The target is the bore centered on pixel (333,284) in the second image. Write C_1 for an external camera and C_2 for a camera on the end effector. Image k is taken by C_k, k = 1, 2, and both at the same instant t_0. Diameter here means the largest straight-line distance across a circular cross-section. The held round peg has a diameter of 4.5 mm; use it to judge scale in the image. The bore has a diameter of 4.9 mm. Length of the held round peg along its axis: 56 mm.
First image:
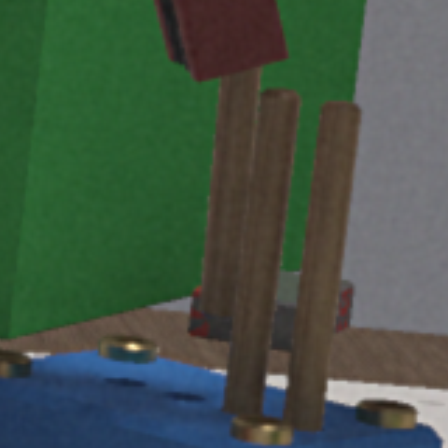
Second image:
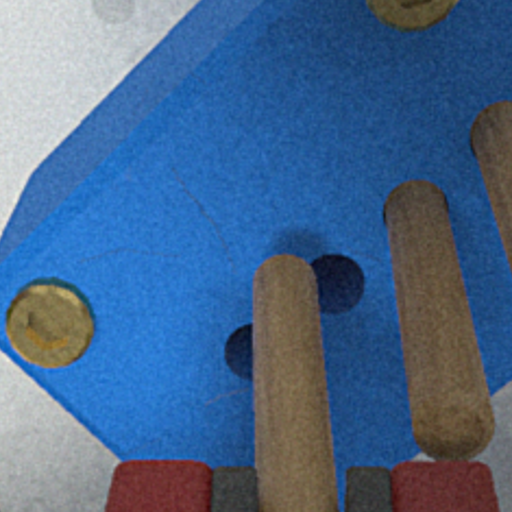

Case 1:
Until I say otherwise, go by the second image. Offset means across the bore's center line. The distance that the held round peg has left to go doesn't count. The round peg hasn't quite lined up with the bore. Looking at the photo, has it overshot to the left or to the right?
It has overshot to the left.

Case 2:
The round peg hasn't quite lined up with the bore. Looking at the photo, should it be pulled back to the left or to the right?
It should be pulled back to the right.

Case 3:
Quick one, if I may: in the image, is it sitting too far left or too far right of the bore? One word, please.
left

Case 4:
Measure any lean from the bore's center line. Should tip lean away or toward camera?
away

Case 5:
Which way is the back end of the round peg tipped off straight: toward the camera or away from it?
The back end is tipped away from the camera.

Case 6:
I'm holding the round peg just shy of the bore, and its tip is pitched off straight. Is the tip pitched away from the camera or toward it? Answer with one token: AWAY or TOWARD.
TOWARD

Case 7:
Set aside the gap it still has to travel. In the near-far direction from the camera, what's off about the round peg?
It's too near the camera.

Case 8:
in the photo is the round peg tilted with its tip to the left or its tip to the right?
left
